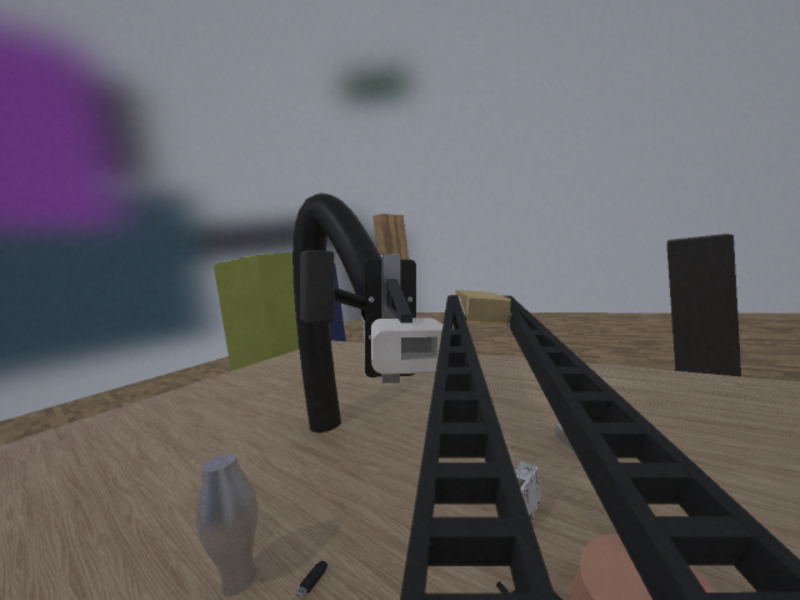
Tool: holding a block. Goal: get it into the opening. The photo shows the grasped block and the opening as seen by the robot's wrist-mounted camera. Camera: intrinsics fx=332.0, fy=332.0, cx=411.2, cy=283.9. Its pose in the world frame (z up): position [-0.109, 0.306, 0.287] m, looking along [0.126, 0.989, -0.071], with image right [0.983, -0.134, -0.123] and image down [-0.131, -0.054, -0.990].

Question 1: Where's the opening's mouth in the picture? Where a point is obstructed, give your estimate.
(419, 348)
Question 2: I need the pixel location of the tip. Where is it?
(472, 300)
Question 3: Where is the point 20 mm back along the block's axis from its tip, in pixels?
(481, 306)
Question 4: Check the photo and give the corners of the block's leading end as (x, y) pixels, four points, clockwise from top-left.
(456, 290), (489, 293), (487, 310), (455, 308)
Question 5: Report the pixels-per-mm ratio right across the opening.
2.1
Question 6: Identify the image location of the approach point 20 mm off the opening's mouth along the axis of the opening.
(427, 357)
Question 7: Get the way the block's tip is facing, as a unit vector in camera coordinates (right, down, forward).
[-0.01, -0.06, 1.00]
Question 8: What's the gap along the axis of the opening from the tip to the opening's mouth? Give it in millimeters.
Hard to tell from nearly end-on: roughly 0 to 15 mm. A side view would help.
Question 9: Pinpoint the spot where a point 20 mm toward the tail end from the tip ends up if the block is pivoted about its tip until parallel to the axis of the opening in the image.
(487, 303)
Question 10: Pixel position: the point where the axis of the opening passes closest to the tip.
(422, 351)
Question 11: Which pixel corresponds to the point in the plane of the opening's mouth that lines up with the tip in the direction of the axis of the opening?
(467, 299)
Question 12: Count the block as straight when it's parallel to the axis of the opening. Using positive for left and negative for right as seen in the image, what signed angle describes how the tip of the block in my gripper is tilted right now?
-7°
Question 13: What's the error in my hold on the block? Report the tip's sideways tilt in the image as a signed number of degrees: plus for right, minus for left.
7°
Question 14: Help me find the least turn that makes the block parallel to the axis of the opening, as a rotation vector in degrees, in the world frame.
[-2, 0, 7]
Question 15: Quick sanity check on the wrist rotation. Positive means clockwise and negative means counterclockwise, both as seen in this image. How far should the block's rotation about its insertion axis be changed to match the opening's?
-4°
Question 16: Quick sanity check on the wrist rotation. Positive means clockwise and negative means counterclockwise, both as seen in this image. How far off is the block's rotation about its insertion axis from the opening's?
4°
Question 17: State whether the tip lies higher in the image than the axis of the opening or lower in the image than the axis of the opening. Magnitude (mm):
22.5 mm higher
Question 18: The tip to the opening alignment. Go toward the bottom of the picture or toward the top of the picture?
Down
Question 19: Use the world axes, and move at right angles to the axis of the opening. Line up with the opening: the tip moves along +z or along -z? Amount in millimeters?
19.3 mm -z
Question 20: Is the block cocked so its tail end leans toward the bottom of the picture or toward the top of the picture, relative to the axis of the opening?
Down
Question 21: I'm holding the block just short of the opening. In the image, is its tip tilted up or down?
Up
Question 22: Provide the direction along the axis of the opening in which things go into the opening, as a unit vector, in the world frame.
[0.00, 1.00, -0.05]
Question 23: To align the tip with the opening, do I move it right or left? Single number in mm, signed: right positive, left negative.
-23.2
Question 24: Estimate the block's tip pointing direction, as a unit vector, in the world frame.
[0.13, 0.99, -0.01]
